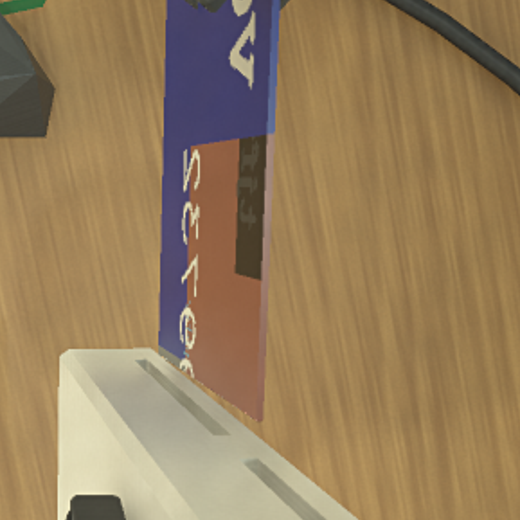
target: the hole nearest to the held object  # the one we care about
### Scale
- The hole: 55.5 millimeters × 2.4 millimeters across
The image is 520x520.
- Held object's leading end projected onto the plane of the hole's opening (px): (201, 406)
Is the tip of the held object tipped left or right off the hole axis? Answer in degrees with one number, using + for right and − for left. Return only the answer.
0
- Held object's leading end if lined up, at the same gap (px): (175, 368)
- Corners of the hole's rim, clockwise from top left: (133, 359), (146, 359), (231, 435), (213, 435)
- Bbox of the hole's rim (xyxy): [133, 359, 231, 435]
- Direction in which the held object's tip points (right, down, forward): [0.00, 0.99, 0.17]
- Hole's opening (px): (174, 391)
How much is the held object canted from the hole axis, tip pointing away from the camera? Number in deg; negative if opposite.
-1
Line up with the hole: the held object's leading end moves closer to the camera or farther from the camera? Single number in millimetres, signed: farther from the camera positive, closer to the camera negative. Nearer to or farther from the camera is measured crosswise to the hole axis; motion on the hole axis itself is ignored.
+10.3
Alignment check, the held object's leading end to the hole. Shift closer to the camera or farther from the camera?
Farther
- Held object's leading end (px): (201, 382)
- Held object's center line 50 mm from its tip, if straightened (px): (214, 25)
